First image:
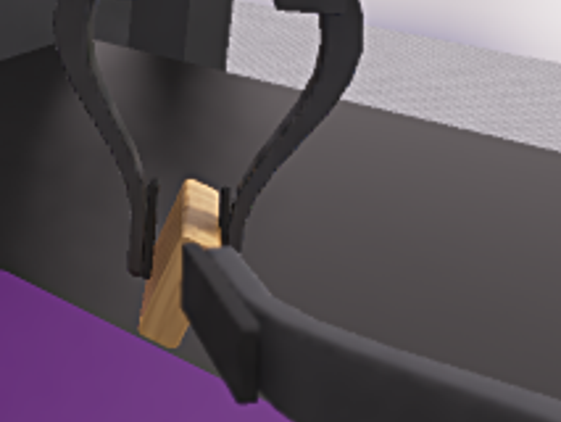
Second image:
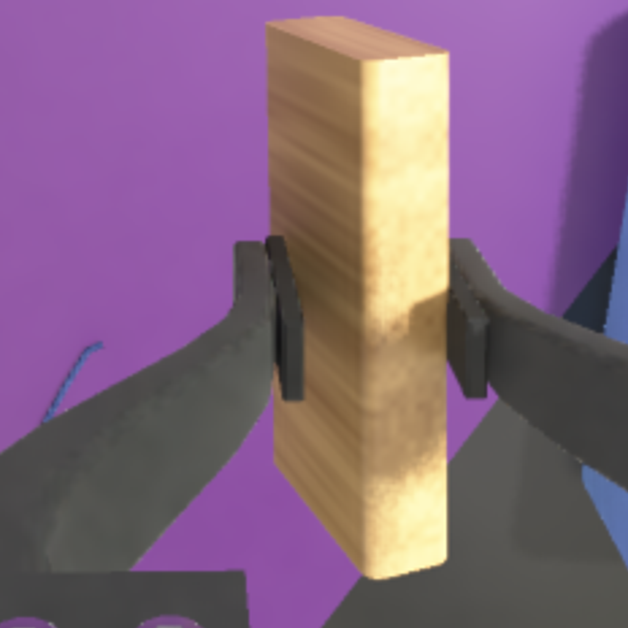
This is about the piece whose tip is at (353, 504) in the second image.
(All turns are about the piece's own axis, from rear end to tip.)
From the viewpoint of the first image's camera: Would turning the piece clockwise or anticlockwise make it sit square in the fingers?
Anticlockwise
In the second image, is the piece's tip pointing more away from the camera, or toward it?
Away
